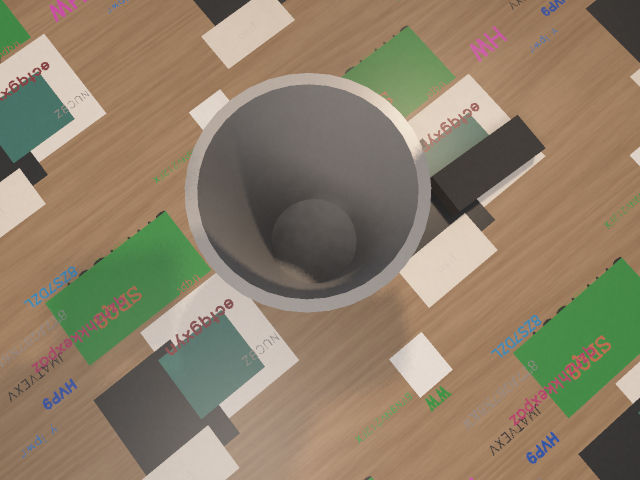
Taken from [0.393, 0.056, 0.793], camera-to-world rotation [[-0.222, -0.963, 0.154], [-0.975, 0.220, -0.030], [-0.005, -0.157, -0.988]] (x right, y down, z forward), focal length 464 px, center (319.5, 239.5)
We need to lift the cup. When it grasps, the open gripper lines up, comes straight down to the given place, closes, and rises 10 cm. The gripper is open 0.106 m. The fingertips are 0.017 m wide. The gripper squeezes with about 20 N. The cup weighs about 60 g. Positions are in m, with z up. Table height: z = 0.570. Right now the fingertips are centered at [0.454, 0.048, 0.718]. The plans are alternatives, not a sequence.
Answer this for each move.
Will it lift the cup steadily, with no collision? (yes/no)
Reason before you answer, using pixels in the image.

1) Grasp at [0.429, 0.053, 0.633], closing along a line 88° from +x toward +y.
Open fingertips: [158, 239] and [452, 185]
Their height above the table: 0.063 m
Way in: clear.
The fingers overlap it by 0.036 m from their tips.
Width at the pads: 0.070 m
Once gripped, the pads press on it about 5° from head-on.
Weight: about 60 g
Center of mass: [311, 223], 0.001 m horizontally from the middle of where it's gripped
The pads can hold that.
Answer: yes

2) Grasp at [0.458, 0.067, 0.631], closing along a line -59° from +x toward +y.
Open fingertips: [141, 244] and [355, 53]
Their height above the table: 0.061 m
Way in: clear.
The fingers overlap it by 0.037 m from their tips.
They meet a corner or a slope.
That's too steep for friction to hold.
Answer: no

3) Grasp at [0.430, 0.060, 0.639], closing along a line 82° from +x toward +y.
Open fingertips: [131, 223] and [442, 195]
Their height above the table: 0.069 m
Way in: clear.
The fingers overlap it by 0.029 m from their tips.
Width at the pads: 0.068 m
Once gripped, the pads press on it head-on.
Weight: about 60 g
Center of mass: [311, 223], 0.001 m horizontally from the middle of where it's gripped
The pads can hold that.
Answer: yes

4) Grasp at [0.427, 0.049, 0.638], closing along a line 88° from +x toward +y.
Open fingertips: [168, 238] and [471, 183]
Their height above the table: 0.068 m
Way in: clear.
The fingers overlap it by 0.031 m from their tips.
Width at the pads: 0.069 m
Once gripped, the pads press on it head-on.
Weight: about 60 g
Center of mass: [311, 223], 0.001 m horizontally from the middle of where it's gripped
The pads can hold that.
Answer: yes

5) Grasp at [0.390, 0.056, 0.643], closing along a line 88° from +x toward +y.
Open fingertips: [158, 353] and [485, 292]
Their height above the table: 0.073 m
Way in: clear.
The fingers overlap it by 0.025 m from their tips.
They meet a corner or a slope.
That's too steep for friction to hold.
Answer: no
